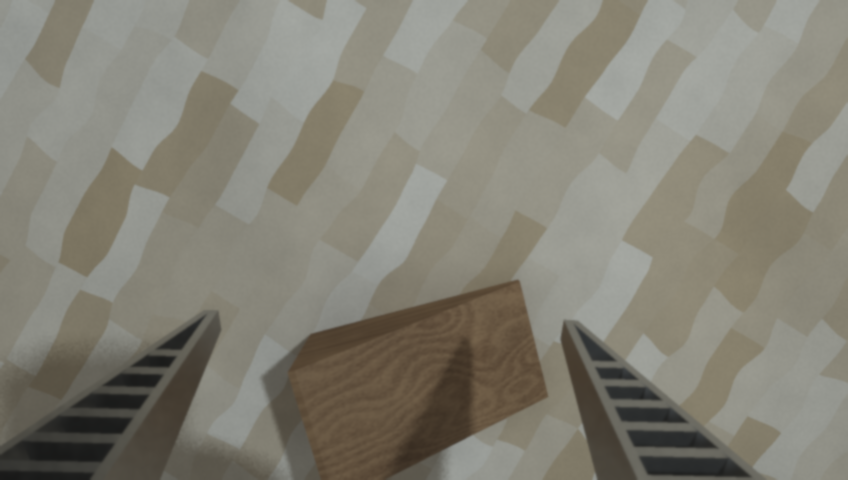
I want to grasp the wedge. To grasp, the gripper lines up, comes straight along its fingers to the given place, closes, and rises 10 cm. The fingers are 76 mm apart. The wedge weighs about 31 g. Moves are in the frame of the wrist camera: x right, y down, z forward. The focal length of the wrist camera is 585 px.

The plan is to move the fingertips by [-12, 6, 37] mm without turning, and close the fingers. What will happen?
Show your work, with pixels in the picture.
Open fingertips: [223, 322] and [490, 330]
Their height above the table: 21 mm
Way in: clear.
The fingers overlap it by 9 mm from their tips.
They meet a corner or a slope.
That's too steep for friction to hold.
Answer: It slips out of the fingers as they lift.

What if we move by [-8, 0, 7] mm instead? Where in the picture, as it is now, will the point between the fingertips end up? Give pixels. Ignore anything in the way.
[361, 320]

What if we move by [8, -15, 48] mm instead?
[427, 252]
